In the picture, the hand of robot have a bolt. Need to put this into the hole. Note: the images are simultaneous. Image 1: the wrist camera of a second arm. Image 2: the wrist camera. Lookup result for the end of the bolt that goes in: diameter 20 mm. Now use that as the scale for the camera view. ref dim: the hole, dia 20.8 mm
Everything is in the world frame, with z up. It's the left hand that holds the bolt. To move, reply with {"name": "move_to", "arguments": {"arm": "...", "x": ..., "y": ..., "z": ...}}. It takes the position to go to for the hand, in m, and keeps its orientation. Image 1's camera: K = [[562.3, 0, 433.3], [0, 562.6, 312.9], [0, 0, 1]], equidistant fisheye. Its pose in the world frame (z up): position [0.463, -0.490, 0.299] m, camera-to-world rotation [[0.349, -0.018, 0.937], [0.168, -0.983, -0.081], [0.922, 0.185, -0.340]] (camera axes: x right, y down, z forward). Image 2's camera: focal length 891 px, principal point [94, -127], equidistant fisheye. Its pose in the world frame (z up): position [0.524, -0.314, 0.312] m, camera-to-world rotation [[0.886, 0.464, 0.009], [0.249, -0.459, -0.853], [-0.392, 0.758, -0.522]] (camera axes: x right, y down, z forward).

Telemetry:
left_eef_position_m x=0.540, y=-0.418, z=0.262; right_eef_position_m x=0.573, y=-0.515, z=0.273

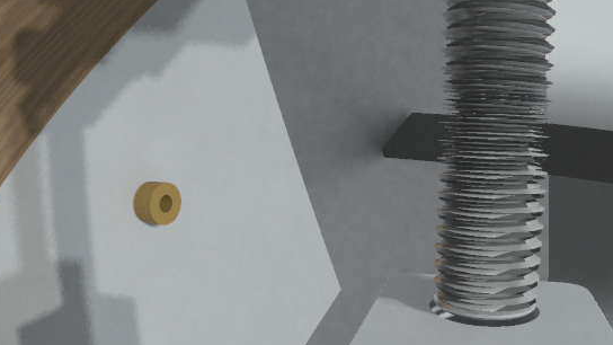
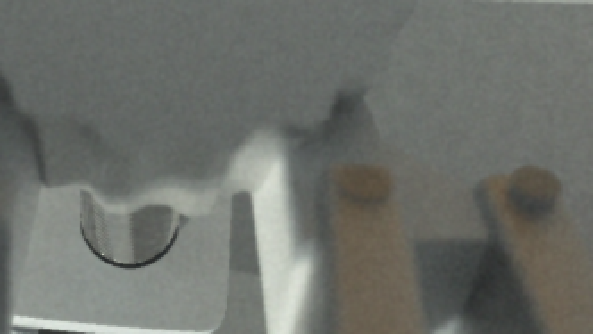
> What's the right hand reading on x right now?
0.573
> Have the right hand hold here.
{"name": "move_to", "arguments": {"arm": "right", "x": 0.573, "y": -0.515, "z": 0.273}}
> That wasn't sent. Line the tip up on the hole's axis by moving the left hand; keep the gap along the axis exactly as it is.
{"name": "move_to", "arguments": {"arm": "left", "x": 0.540, "y": -0.418, "z": 0.262}}
